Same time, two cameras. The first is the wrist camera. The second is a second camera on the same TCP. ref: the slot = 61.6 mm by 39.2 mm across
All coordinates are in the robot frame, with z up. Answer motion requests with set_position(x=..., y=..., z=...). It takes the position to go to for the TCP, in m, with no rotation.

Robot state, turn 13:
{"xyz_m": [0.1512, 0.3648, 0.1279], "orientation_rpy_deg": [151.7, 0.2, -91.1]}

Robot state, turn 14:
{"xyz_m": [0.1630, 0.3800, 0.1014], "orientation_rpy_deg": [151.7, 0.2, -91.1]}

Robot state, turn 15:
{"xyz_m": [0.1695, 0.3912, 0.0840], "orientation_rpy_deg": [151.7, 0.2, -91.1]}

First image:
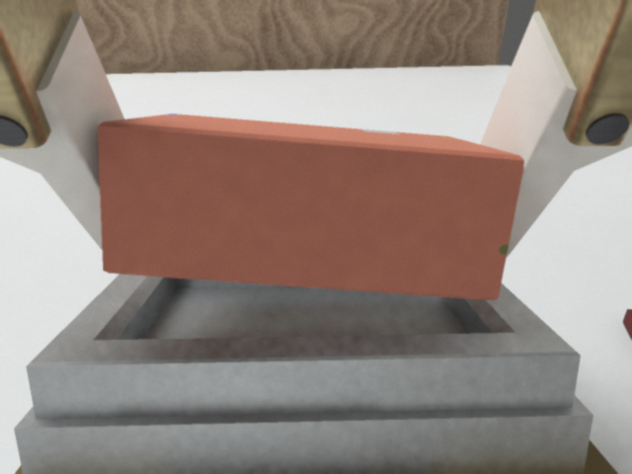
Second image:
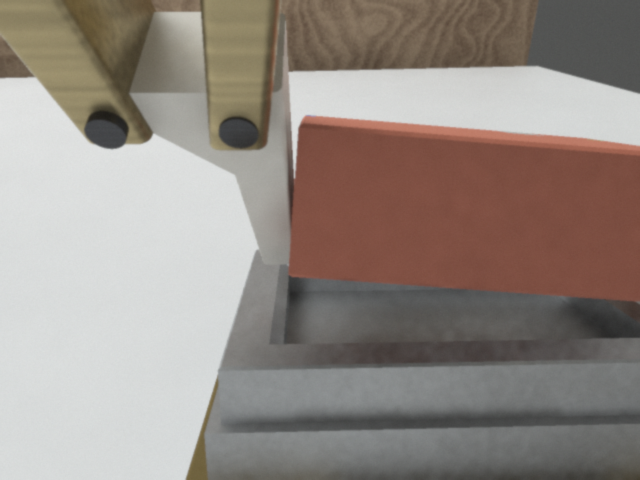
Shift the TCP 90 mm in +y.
set_position(x=0.1695, y=0.4812, z=0.0840)
